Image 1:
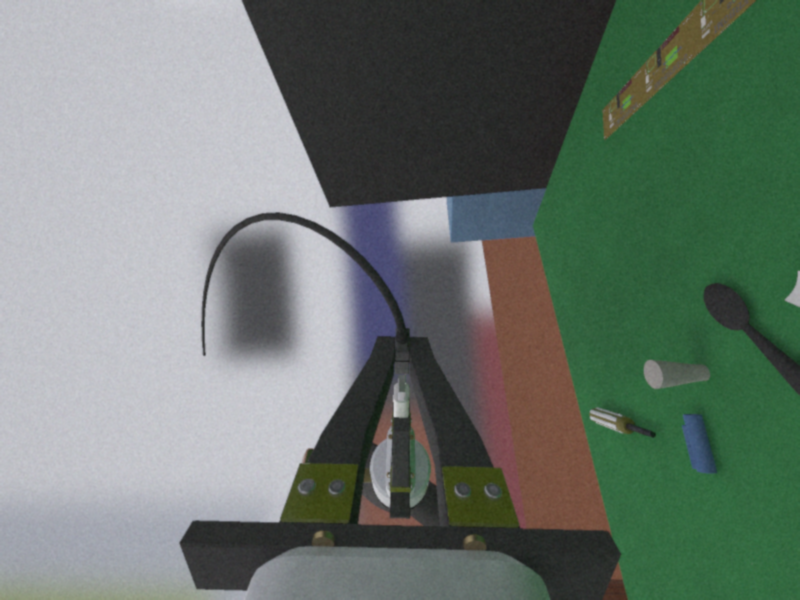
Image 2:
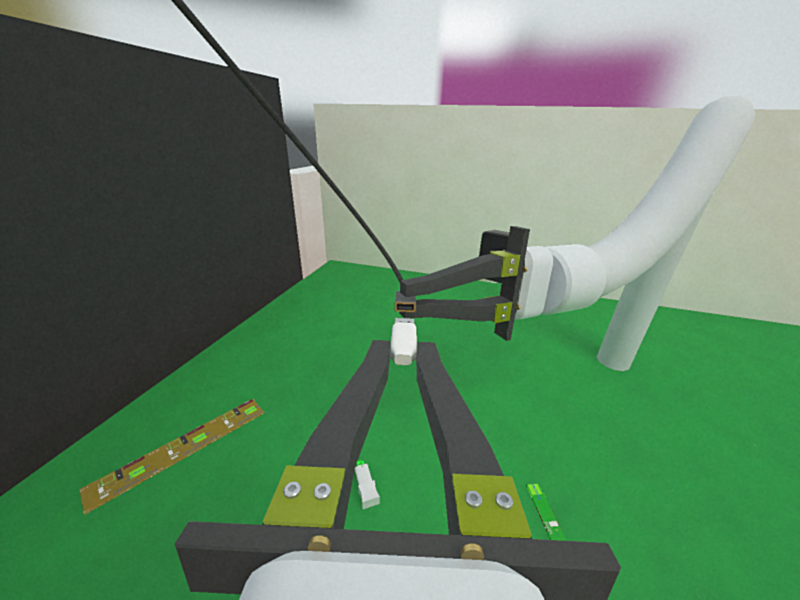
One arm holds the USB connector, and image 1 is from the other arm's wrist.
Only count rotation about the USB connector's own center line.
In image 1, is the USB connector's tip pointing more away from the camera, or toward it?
toward
